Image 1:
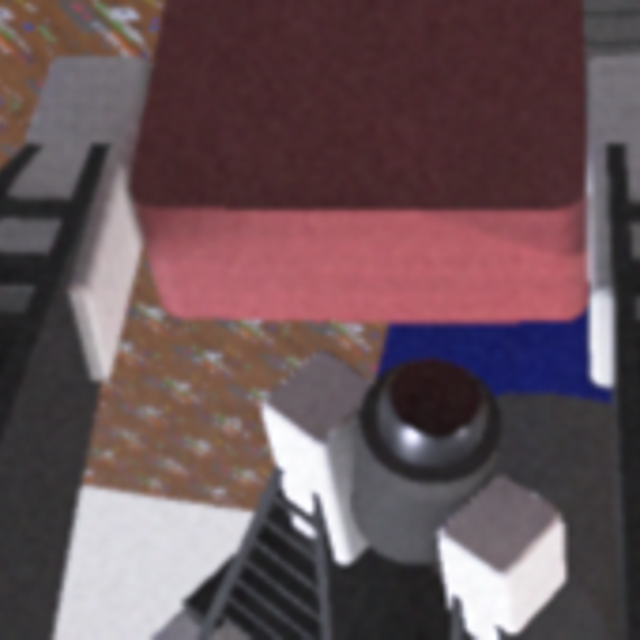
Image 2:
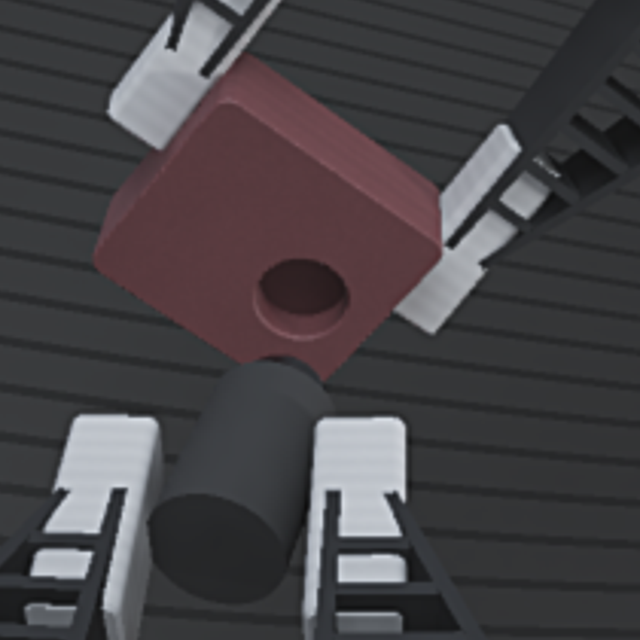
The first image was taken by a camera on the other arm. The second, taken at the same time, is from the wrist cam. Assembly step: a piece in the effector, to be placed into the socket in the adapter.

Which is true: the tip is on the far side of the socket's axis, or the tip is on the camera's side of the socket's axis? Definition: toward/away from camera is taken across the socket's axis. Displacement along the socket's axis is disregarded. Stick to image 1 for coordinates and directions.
Camera's side

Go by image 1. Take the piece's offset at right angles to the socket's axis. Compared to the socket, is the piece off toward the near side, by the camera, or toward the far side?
Toward the near side, 6 mm.

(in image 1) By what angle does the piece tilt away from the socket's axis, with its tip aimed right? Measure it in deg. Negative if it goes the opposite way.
7.9

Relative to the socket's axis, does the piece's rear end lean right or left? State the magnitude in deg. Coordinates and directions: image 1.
7.9° left

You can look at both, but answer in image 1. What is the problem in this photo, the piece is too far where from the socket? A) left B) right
A

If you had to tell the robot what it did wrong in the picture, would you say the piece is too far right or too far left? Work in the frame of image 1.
I'd say it's too far left.

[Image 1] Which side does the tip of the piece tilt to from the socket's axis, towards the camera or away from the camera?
Towards

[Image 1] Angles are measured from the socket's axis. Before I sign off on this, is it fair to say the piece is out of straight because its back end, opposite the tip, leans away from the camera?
Yes
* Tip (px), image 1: (435, 397)
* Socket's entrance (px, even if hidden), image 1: (466, 156)
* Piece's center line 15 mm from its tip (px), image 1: (424, 455)
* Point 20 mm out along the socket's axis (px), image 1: (478, 281)
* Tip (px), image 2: (286, 387)
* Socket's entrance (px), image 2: (301, 299)
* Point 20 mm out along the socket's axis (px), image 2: (292, 384)
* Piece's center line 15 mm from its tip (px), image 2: (252, 464)
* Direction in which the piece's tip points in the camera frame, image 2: [0.17, -0.39, 0.90]
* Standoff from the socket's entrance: 32 mm
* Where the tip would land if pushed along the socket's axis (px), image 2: (300, 248)
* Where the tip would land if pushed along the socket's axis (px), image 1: (410, 211)
